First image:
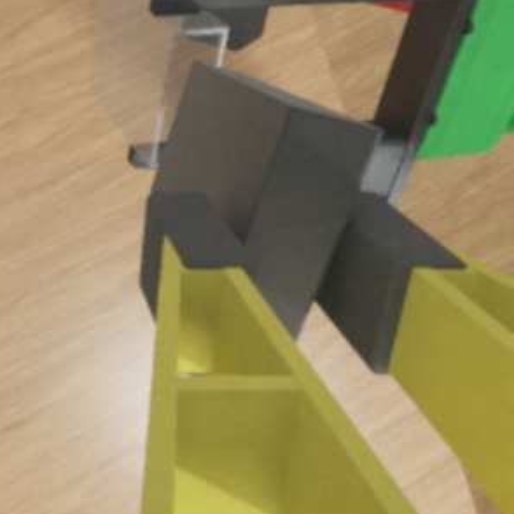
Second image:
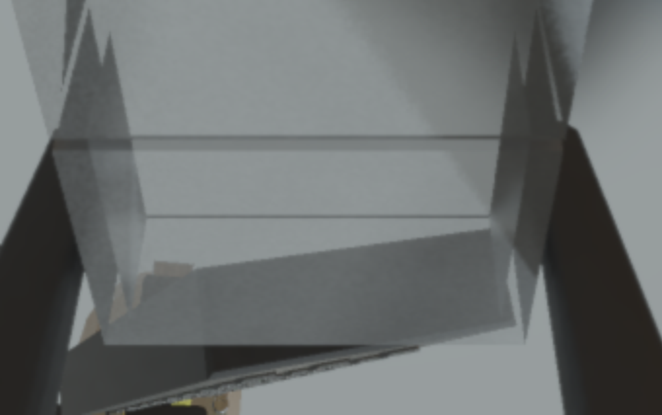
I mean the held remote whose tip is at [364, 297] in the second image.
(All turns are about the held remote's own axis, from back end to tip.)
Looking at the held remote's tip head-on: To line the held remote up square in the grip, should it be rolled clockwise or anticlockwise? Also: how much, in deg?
clockwise, 15 degrees
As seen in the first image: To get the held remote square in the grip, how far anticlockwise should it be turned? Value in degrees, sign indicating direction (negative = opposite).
15
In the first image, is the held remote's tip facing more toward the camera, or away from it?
away
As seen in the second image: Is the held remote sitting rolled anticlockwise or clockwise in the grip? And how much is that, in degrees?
anticlockwise, 15 degrees
